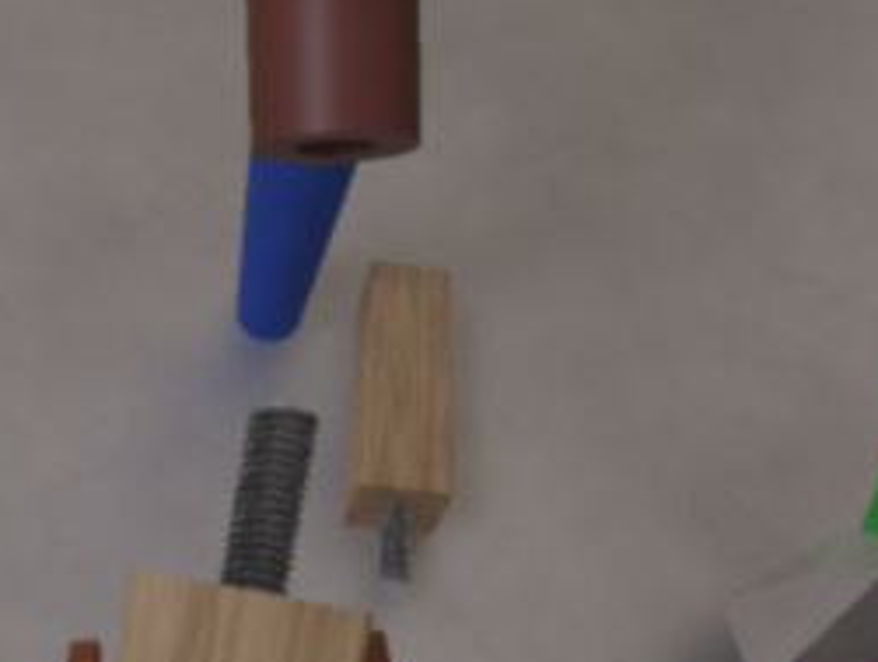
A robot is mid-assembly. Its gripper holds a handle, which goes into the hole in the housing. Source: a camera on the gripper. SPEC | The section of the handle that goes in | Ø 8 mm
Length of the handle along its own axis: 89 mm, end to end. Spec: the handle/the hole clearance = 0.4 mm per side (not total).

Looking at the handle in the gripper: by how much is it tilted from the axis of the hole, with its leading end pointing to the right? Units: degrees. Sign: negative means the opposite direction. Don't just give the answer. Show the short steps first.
Leading end at [285, 412]
20 mm back along its center line: [251, 593]
If it were straight, that would be at [290, 597]
The difference has a component of 36.4 px to the left
At about 9.27 px/mm, that's 36.4 / 9.27 = 3.9 mm
Its back end leans asin(3.9 / 20) = 11° that way, so its leading end points to the right
Answer: +11
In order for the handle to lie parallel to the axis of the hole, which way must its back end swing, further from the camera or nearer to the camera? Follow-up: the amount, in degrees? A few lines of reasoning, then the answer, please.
If it were straight, the handle would be seen about 89° from end-on
It's seen about 74° from end-on
Its back end leans 89 - 74 = 15° nearer to the camera, so its leading end points further from the camera
Answer: 15 deg further
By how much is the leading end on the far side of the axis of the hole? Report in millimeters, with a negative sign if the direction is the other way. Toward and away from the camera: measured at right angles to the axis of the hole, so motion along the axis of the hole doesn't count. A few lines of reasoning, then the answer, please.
Leading end at [285, 412], hole at [335, 148]
Gap along the axis ≈ 28.7 mm
Pushed straight in, it lands at [277, 135]
Its miss has a component of 15.0 px nearer to the camera
Scale that way ≈ 1.79 px/mm
Offset = 15.0 / 1.79 = 8.4 mm
Answer: -8.4
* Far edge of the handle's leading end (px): [284, 422]
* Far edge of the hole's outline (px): [335, 155]
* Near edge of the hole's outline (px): [336, 140]
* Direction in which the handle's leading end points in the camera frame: [0.18, -0.98, 0.11]
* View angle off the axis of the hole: 80 deg
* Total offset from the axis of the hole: 10.4 mm
